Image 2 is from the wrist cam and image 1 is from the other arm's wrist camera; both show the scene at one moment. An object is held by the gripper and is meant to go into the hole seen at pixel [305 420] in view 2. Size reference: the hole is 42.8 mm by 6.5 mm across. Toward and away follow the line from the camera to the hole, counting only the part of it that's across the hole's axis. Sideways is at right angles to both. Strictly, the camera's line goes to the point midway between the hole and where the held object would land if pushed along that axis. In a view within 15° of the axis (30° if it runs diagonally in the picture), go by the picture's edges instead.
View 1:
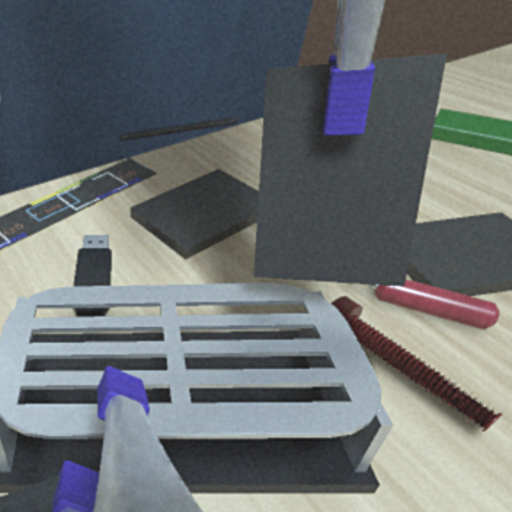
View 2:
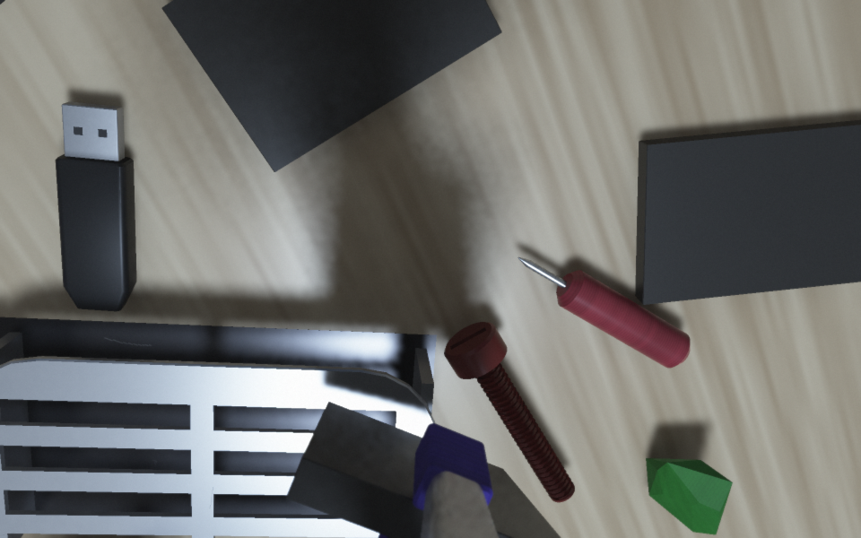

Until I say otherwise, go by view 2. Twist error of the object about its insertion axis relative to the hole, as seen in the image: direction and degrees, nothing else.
clockwise 19°

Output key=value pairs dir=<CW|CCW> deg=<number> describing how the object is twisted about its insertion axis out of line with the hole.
dir=CW deg=19

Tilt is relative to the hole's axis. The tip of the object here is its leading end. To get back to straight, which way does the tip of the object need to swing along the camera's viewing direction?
Toward the camera

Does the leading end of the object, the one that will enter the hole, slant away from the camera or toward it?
away

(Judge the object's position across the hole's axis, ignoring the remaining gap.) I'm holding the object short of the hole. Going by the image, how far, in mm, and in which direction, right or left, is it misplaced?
24.3 mm, right
